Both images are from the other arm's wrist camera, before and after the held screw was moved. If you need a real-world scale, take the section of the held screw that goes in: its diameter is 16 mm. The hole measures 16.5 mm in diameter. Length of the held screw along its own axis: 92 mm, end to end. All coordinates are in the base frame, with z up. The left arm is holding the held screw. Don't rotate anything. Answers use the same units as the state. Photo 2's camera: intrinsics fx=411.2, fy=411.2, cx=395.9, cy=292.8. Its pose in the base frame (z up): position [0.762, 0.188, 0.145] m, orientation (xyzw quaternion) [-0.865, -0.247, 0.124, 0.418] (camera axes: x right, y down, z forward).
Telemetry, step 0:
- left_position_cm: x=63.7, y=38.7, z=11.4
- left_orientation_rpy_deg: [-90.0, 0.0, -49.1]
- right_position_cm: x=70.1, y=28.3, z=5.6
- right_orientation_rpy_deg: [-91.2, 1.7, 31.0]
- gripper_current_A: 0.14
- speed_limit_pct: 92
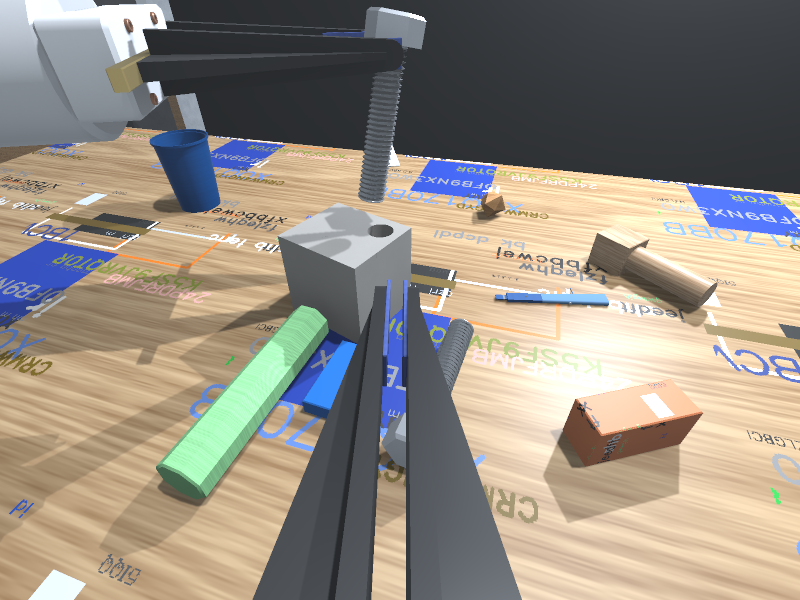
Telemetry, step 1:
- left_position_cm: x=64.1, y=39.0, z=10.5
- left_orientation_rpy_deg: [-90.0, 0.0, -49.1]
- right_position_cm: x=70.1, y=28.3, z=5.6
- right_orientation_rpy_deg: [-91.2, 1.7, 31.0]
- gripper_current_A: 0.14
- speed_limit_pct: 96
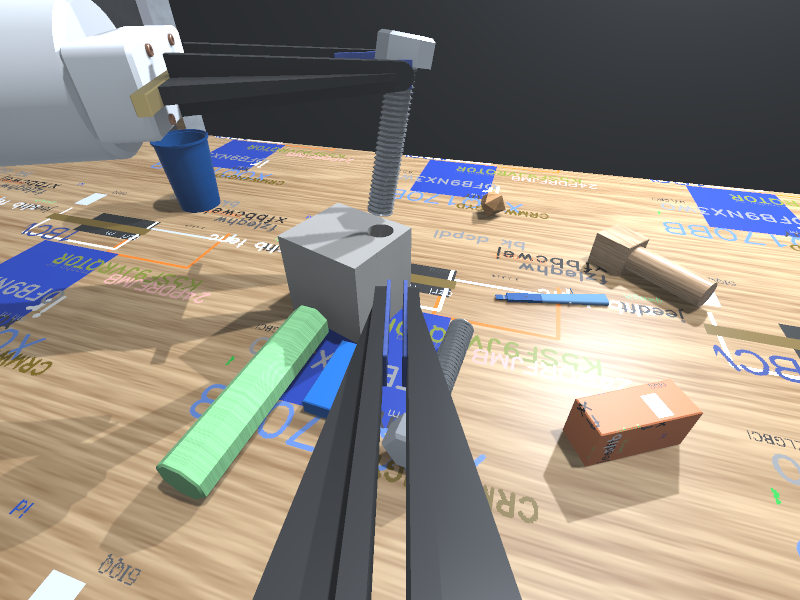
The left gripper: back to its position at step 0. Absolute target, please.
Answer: x=63.7, y=38.7, z=11.4

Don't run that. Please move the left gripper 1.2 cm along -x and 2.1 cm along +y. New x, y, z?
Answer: x=62.9, y=41.1, z=10.5

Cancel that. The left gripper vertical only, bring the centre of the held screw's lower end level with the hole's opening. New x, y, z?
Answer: x=64.1, y=39.0, z=9.2
